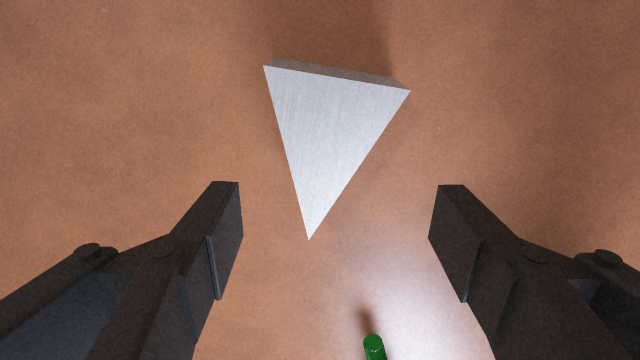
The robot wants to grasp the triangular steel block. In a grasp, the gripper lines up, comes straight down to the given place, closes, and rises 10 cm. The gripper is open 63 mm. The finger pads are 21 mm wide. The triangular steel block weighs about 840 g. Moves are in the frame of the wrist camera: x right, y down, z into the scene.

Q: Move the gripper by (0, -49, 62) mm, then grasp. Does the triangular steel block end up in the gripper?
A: No.
